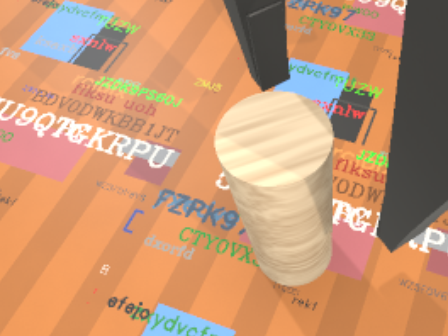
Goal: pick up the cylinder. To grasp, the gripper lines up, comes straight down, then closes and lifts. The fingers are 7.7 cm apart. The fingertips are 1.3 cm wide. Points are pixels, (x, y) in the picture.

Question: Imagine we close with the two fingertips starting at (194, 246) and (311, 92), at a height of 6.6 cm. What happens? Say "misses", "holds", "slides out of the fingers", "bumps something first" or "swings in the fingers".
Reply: holds
